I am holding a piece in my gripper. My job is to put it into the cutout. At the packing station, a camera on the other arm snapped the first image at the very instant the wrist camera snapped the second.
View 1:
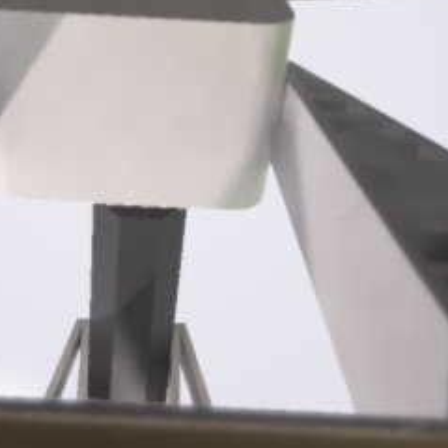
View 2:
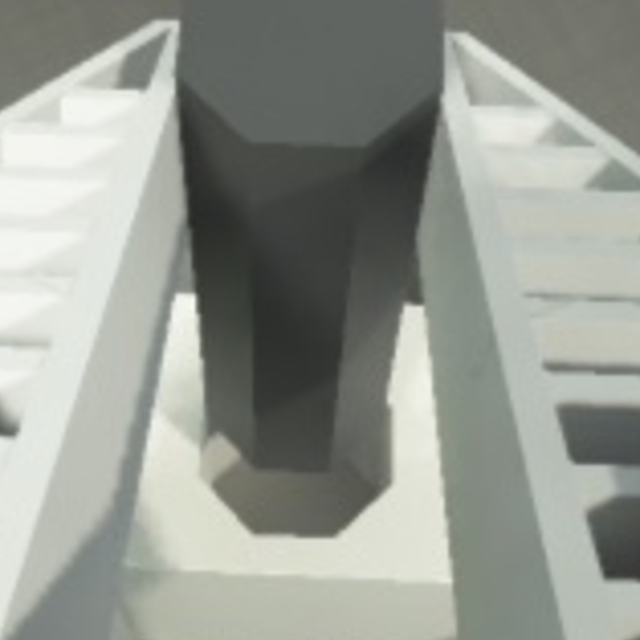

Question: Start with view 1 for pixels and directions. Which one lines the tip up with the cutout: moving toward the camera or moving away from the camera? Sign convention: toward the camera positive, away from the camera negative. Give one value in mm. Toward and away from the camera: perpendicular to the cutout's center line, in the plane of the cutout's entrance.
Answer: 2.6

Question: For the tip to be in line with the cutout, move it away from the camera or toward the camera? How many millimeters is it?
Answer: toward, 2.6 mm
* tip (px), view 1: (140, 189)
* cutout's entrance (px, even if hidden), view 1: (140, 160)
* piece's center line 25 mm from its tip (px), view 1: (133, 287)
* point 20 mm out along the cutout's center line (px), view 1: (134, 246)
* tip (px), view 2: (295, 387)
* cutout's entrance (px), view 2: (297, 441)
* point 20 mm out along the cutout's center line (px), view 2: (301, 363)
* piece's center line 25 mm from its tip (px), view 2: (300, 273)
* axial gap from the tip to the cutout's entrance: 8.2 mm
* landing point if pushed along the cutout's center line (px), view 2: (294, 418)
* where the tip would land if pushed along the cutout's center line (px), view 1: (142, 153)

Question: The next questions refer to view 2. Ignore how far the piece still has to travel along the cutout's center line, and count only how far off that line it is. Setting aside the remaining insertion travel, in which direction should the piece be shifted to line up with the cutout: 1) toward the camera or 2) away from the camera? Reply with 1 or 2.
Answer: 1

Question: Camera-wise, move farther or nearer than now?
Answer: Nearer
